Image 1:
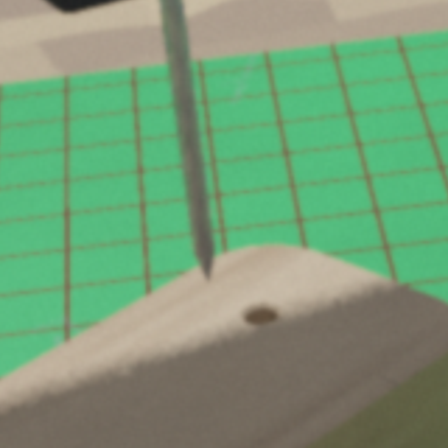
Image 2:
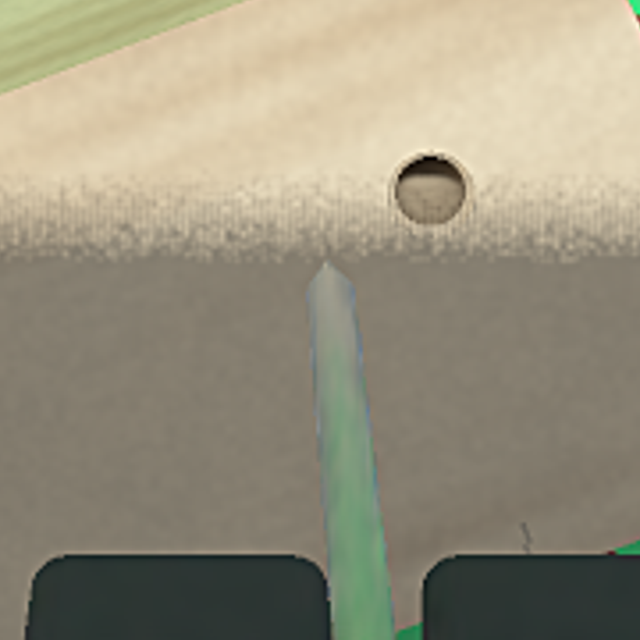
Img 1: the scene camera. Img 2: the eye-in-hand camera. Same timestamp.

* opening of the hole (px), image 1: [261, 313]
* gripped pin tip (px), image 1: [208, 280]
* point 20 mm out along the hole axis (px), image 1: [237, 119]
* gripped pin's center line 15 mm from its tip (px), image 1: [188, 131]
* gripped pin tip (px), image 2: [327, 263]
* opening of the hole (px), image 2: [431, 194]
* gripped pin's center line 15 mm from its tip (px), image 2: [344, 436]
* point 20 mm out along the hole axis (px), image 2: [473, 410]
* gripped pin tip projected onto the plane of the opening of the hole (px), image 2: [322, 211]
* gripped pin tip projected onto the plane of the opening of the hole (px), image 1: [215, 332]

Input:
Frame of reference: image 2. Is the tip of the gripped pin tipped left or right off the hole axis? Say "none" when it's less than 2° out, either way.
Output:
none

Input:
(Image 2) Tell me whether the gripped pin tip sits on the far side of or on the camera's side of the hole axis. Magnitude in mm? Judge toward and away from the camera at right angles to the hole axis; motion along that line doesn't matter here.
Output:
0 mm

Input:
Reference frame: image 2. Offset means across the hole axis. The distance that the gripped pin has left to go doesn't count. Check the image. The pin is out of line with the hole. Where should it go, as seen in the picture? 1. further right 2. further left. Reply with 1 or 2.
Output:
1

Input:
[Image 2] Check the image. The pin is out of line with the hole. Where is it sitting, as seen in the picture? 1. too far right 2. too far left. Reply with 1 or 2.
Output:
2

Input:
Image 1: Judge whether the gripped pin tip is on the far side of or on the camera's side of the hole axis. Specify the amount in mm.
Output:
2 mm to the camera's side

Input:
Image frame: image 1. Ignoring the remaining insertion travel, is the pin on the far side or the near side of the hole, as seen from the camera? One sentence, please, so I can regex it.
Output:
It is on the near side.
